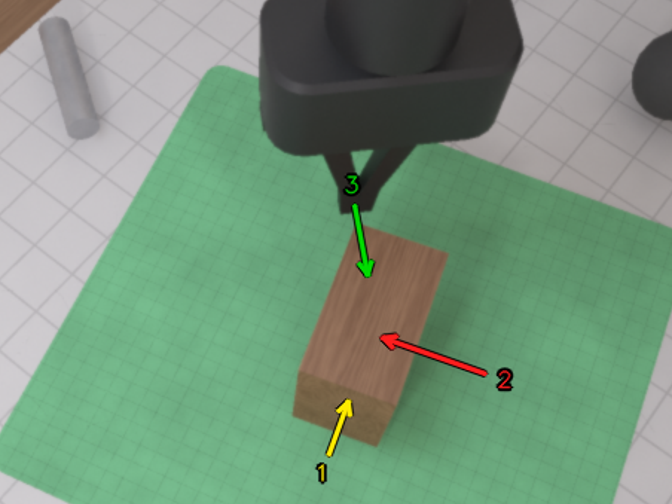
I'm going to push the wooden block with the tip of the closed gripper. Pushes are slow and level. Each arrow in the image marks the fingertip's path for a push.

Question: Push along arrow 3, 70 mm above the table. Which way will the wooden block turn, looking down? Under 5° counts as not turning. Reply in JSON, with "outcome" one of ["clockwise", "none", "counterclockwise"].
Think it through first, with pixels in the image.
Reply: The push goes from (354, 205) to (367, 274).
In the image, it goes mostly down.
The center of mass is at (366, 338). Projected to the push's height, it's at (373, 316).
The push's line passes through the center of mass.
Pushing down, through the center of mass, slides it with almost no turn.
Answer: {"outcome": "none"}
